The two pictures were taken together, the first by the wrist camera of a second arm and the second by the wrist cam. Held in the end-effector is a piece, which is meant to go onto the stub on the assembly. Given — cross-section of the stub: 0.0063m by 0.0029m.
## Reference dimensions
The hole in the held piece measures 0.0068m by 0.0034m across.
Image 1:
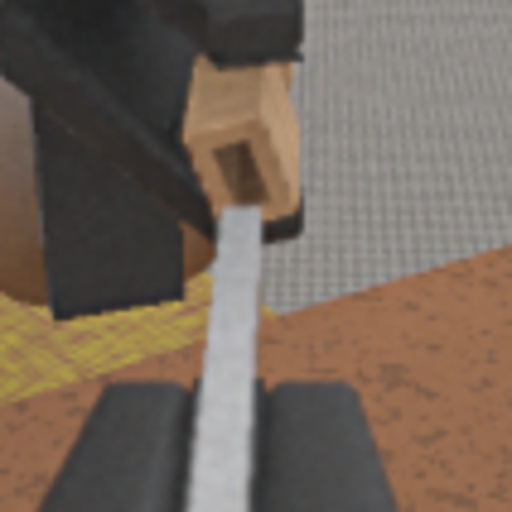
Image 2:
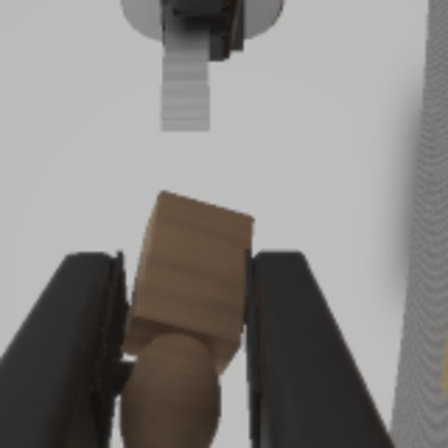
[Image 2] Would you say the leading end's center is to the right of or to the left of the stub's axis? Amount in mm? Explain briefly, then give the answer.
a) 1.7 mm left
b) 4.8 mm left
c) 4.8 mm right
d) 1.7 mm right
Leading end at (199, 222), stub at (185, 123)
Gap along the axis ≈ 17.8 mm
Pushed straight on, it lands at (198, 118)
Its miss has a component of 12.9 px right
Scale that way ≈ 7.81 px/mm
Offset = 12.9 / 7.81 = 1.7 mm
Final answer: d
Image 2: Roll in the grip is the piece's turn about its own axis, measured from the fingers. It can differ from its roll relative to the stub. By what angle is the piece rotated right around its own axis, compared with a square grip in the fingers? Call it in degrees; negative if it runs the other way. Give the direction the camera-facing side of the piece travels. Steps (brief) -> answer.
Across its leading end, its midline runs from (152, 209) to (245, 235)
Square in the fingers, that would run from (151, 218) to (247, 225)
So it's rolled about 18° right
Final answer: 18
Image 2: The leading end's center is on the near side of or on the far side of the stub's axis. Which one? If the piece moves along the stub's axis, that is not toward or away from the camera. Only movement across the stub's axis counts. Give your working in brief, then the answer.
Image 2: leading end at (199, 222), stub at (185, 123)
Image 1: leading end at (241, 175), stub at (242, 245)
Let g be the gap along the axis, d the offset away from image 2's camera, and s the offset to the right in image 2
s ≈ 1.6 mm
In image 2 it looks 11.1 mm out along the axis: 0.65 g + 0.76 d - 0.01 s = 11.1
In image 1 it looks -0.5 mm across the axis (right is positive): 0.99 d + 0.12 s = -0.5
Solving: g = 17.9 mm, d = -0.7 mm
Final answer: near side
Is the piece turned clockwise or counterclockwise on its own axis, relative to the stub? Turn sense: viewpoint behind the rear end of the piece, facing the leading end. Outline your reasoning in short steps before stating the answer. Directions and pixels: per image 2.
Across its leading end, its midline runs from (152, 209) to (245, 235)
Matched to the stub, that would run from (151, 218) to (247, 225)
So it's rolled about 18° clockwise
Final answer: clockwise
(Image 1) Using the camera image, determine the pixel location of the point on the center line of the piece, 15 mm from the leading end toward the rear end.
(247, 100)
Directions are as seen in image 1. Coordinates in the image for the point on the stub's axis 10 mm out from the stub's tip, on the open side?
(246, 193)
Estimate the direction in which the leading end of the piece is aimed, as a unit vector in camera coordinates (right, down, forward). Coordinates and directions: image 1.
[-0.01, 0.65, -0.76]
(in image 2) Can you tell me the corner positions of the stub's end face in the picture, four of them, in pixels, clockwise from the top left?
(160, 115), (209, 113), (210, 130), (161, 132)
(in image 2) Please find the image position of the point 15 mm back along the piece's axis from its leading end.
(181, 333)
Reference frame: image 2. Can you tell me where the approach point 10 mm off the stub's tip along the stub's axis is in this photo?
(184, 177)
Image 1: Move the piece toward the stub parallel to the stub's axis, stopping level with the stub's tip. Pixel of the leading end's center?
(233, 264)
